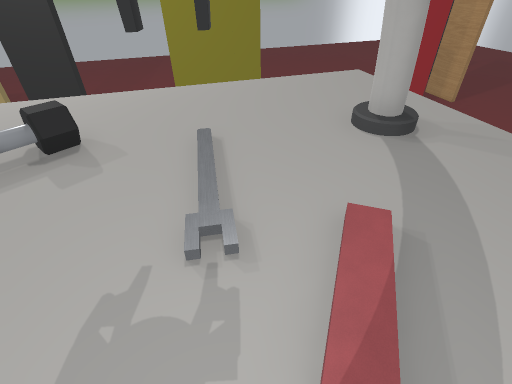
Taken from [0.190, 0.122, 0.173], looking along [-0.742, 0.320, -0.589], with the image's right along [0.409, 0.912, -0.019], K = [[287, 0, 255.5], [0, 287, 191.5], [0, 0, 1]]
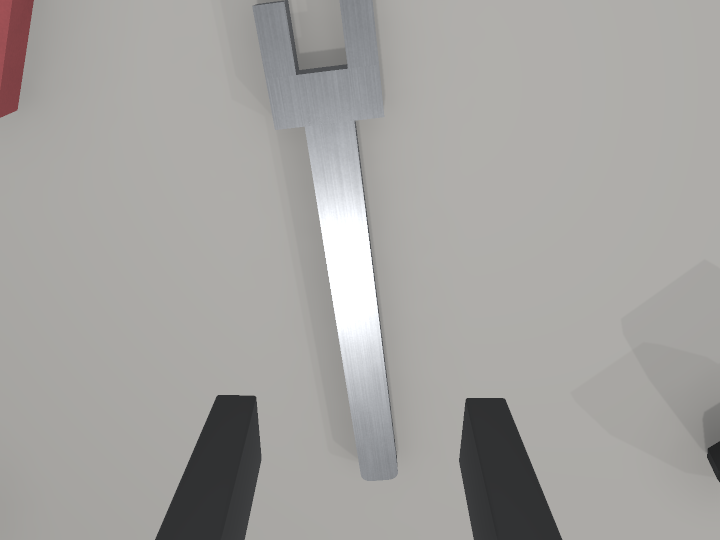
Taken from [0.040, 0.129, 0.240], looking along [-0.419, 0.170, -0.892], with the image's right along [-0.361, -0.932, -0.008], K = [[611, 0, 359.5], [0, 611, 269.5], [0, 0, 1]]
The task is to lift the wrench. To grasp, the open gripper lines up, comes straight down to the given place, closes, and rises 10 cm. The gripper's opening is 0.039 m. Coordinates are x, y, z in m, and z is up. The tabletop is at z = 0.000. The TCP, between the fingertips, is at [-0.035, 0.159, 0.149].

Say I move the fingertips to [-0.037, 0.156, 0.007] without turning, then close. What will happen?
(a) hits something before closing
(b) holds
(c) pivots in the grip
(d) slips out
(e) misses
a
